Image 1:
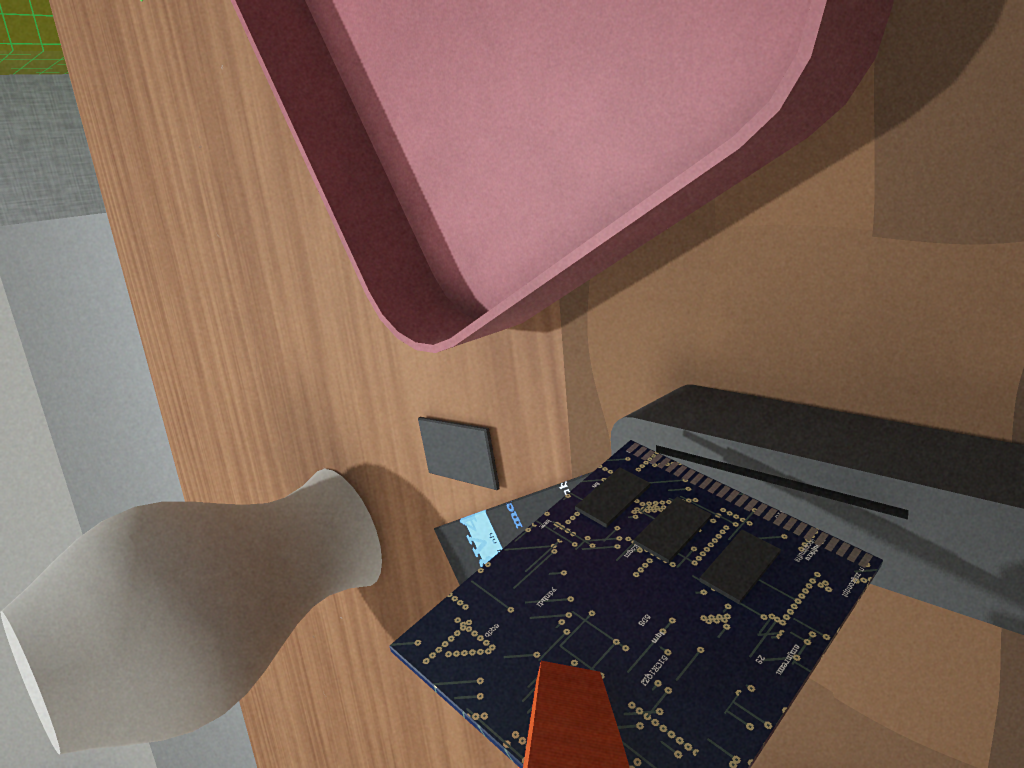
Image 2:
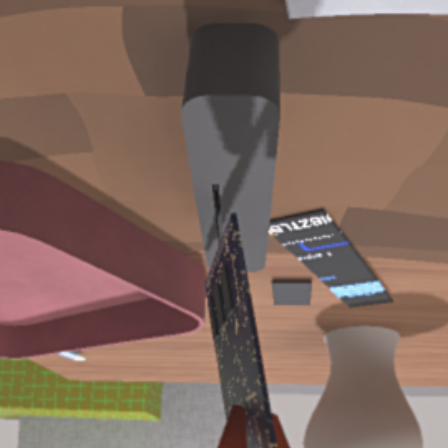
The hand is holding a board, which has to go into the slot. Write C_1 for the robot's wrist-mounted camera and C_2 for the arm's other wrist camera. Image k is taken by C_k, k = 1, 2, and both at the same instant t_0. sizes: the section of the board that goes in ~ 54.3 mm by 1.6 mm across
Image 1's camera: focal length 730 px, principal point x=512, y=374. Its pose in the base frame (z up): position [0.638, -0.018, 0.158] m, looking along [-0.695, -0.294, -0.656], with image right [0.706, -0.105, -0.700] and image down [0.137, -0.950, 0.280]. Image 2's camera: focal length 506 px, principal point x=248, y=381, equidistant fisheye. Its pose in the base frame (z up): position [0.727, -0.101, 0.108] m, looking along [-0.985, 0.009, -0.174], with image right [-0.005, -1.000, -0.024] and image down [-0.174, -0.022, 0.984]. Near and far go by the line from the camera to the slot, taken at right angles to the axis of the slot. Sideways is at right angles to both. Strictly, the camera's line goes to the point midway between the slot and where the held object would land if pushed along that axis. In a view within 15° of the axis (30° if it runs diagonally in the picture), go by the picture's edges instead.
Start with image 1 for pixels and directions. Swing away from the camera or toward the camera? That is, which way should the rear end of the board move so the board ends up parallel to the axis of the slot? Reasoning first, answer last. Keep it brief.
If it were straight, the board would be seen about 39° from end-on
It's seen about 48° from end-on
Its rear end leans 48 - 39 = 9° away from the camera, so its leading end points toward the camera
=> Toward
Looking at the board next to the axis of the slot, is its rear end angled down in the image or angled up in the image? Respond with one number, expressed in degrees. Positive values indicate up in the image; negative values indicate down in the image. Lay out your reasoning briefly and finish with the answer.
Leading end at x=742, y=495
50 mm back along its center line: x=587, y=665
If it were straight, that would be at x=583, y=621
The difference has a component of 38.0 px down in the image
At about 6.72 px/mm, that's 38.0 / 6.72 = 5.7 mm
Its rear end leans asin(5.7 / 50) = 7° that way, so its leading end points up in the image
=> -7
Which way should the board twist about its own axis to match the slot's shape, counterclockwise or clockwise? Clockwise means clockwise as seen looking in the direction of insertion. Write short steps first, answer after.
Across its leading end, its midline runs from x=633, y=443 to x=878, y=560
Matched to the slot, that would run from x=635, y=463 to x=881, y=536
So it's rolled about 12° clockwise
=> Counterclockwise
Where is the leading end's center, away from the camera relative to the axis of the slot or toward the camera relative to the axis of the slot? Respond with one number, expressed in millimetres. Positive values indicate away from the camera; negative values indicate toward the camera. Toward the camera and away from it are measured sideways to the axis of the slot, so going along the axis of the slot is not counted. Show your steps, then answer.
Image 1: leading end at x=742, y=495, slot at x=766, y=477
Image 2: leading end at x=218, y=252, slot at x=219, y=226
Let g be the gap along the axis, d the offset away from image 1's camera, and s the offset downward in image 1
s ≈ -0.1 mm
In image 1 it looks 5.8 mm out along the axis: 0.59 g + 0.81 d = 5.8
In image 2 it looks 8.6 mm out along the axis: 0.89 g + 0.28 d - 0.36 s = 8.6
Solving: g = 9.6 mm, d = 0.2 mm
=> 0.2
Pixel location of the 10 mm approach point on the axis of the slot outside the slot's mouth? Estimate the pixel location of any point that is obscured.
x=742, y=496
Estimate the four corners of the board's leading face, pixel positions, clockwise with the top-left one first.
x=633, y=440, x=879, y=557, x=877, y=563, x=633, y=446
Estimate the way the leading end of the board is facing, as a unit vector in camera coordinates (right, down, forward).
[0.68, -0.45, 0.58]
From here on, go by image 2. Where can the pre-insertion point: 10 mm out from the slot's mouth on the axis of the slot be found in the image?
x=218, y=253
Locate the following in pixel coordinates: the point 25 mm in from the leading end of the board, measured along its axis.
x=229, y=322
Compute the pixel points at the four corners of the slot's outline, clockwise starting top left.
x=211, y=185, x=218, y=185, x=225, y=258, x=219, y=258
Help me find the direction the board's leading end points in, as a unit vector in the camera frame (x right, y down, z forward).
[-0.16, -0.97, 0.15]
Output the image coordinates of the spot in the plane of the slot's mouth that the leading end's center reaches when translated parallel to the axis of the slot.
x=219, y=226
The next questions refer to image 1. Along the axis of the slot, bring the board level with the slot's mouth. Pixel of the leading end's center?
x=765, y=477
